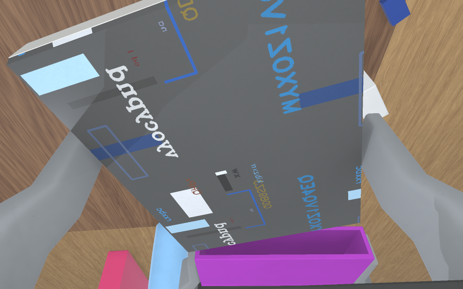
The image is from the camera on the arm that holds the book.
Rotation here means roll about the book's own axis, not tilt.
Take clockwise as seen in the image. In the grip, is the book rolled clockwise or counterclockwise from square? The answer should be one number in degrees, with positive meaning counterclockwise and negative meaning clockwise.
0
